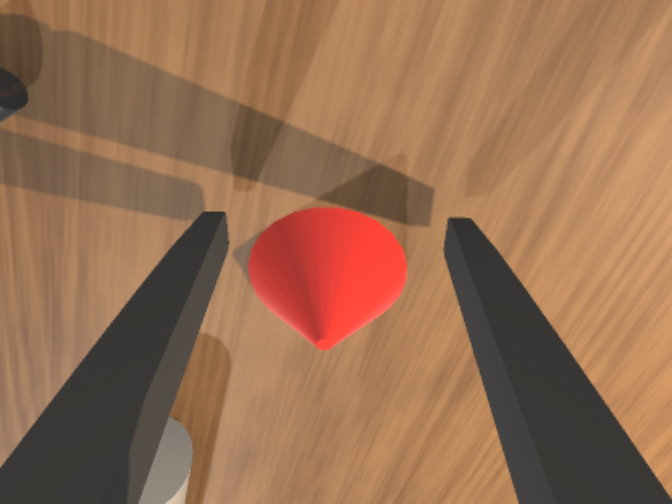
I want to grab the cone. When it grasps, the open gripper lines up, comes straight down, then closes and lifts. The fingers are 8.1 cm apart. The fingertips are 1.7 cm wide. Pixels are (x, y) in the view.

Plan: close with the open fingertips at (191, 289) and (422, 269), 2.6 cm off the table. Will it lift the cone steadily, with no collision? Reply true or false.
false
